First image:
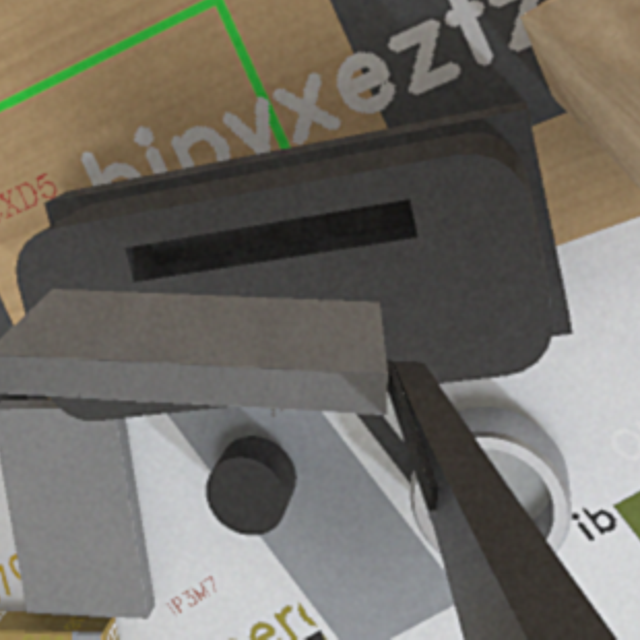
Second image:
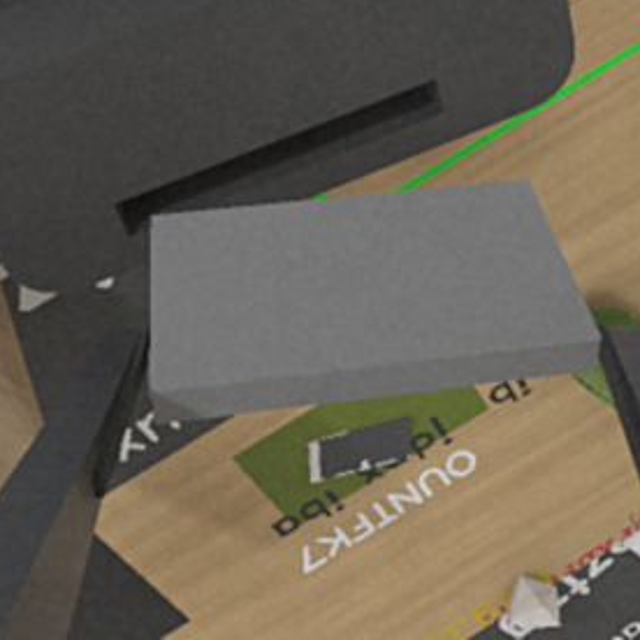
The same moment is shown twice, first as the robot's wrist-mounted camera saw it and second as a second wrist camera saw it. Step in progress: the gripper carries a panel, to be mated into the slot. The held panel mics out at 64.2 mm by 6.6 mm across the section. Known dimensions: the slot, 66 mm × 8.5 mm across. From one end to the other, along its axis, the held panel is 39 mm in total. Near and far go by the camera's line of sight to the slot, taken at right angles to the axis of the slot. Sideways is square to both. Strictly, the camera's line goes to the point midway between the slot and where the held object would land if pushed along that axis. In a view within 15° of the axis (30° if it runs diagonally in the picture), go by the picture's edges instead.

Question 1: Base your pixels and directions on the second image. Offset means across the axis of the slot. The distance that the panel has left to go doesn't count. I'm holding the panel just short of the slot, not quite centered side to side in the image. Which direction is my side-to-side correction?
Leftward.

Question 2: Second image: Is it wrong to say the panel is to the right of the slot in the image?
No

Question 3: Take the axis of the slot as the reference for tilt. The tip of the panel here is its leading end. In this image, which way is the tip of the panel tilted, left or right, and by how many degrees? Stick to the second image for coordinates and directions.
Right, 9.3 degrees

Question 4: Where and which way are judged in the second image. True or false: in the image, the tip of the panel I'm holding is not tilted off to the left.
True

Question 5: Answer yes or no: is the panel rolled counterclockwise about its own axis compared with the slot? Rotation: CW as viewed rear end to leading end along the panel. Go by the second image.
No

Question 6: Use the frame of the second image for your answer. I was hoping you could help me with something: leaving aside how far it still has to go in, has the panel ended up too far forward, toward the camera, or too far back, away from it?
forward
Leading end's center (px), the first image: (212, 311)
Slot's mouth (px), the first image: (264, 242)
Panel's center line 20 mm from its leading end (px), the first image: (197, 344)
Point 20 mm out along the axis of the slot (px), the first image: (241, 268)
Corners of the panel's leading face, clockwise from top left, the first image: (52, 288), (379, 302), (378, 335), (53, 320)
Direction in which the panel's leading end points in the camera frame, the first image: [0.15, -0.13, 0.98]
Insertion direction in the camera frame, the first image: [0.30, -0.17, 0.94]
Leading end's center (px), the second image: (344, 211)
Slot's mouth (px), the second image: (284, 157)
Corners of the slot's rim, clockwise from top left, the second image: (113, 204), (435, 78), (444, 113), (129, 237)
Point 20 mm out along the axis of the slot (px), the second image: (311, 214)
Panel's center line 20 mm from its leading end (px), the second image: (361, 290)
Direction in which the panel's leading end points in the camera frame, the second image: [-0.16, -0.52, 0.84]
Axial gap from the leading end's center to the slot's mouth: 30 mm
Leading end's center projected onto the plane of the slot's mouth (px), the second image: (300, 126)
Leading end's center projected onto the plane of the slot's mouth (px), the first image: (249, 269)

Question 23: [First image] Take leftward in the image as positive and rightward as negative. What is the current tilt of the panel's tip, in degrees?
8.9°
